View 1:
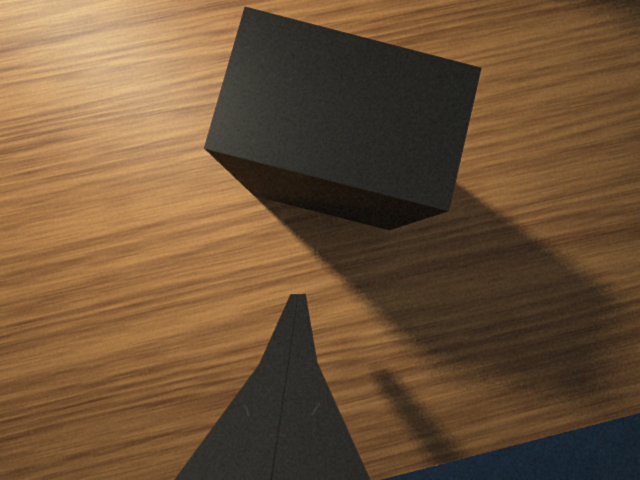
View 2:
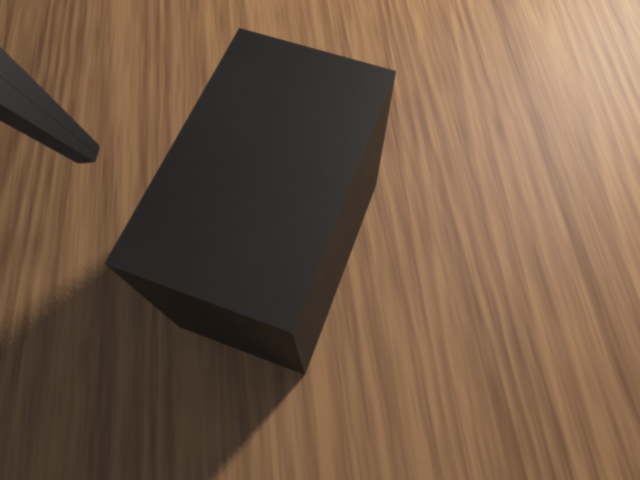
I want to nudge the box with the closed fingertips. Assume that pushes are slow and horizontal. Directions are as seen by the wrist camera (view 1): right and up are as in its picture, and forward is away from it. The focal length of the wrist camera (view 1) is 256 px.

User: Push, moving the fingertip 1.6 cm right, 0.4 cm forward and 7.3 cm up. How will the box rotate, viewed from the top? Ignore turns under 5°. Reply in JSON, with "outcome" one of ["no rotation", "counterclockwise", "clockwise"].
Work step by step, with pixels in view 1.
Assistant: The push goes from (298, 299) to (326, 174).
In view 1, it goes mostly up.
The center of mass is at (336, 149).
The push's line passes through the center of mass.
Pushing up, through the center of mass, slides it with almost no turn.
Answer: {"outcome": "no rotation"}

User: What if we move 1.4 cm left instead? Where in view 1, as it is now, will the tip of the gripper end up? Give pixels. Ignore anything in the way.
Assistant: (274, 299)

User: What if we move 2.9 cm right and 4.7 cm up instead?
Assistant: (348, 218)

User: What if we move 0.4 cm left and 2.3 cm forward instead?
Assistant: (296, 291)

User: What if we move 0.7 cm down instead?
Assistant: (298, 311)

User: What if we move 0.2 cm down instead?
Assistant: (298, 302)
